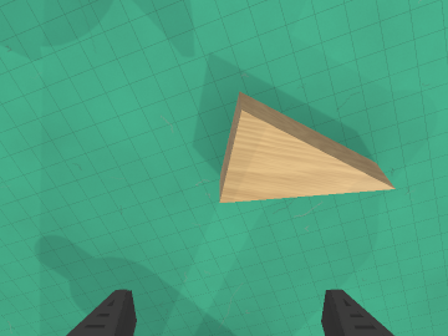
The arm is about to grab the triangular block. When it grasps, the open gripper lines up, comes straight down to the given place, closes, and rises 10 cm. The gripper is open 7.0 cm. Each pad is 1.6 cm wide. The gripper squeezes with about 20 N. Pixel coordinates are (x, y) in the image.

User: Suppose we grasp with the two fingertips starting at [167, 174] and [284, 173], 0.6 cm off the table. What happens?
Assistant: A finger hits the triangular block on the way in.
